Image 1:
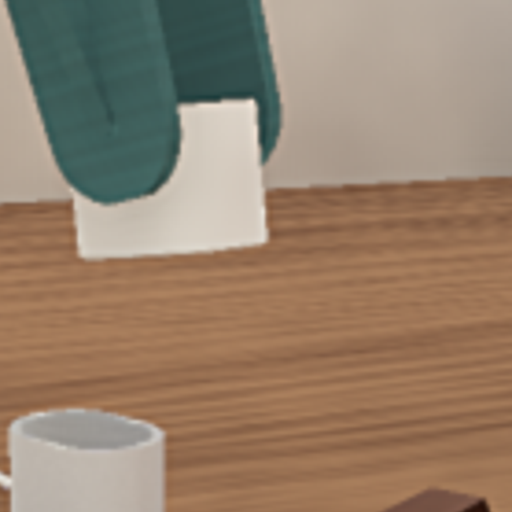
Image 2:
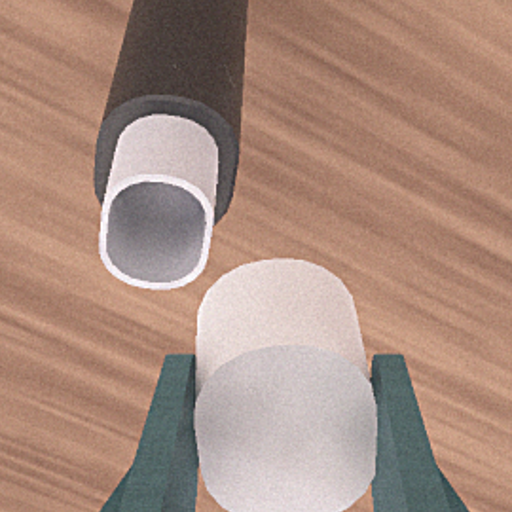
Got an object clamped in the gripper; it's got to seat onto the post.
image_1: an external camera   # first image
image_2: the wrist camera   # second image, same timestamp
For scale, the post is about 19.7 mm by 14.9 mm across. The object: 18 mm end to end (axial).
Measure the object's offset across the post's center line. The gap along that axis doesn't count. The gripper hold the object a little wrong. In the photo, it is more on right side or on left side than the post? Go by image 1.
Right side
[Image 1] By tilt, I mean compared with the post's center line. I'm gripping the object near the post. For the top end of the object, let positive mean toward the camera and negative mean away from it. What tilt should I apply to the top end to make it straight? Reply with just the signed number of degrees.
8
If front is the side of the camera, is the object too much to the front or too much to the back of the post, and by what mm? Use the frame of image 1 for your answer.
Too much to the back, 12.8 mm.
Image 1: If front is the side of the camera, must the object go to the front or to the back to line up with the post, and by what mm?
To the front, 12.8 mm.
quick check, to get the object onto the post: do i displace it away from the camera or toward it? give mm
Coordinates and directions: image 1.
toward the camera, 12.8 mm
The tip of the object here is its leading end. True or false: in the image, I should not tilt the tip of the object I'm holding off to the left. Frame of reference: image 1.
False
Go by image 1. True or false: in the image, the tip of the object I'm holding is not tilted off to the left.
True
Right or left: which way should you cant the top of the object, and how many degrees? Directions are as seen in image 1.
Right, 6 degrees
